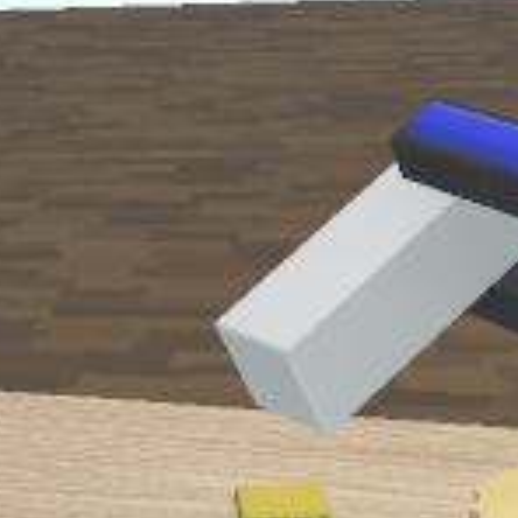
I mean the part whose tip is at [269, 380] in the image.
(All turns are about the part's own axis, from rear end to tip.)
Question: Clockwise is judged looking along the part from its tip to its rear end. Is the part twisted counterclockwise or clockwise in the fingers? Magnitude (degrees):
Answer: 3° counterclockwise
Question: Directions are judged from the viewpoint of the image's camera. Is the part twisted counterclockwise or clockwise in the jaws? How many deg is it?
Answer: 3° counterclockwise
